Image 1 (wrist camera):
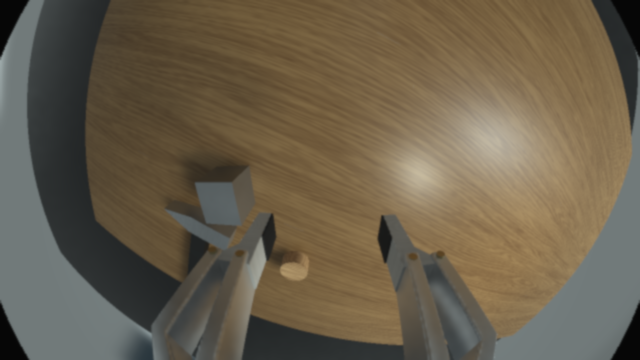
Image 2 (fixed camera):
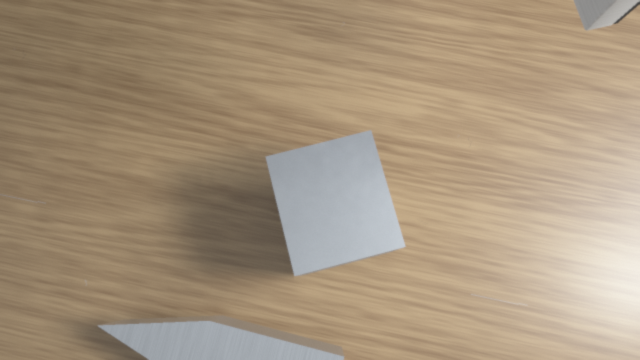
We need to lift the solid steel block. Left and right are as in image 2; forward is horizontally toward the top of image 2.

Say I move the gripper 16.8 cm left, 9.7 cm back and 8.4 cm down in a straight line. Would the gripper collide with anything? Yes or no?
Yes
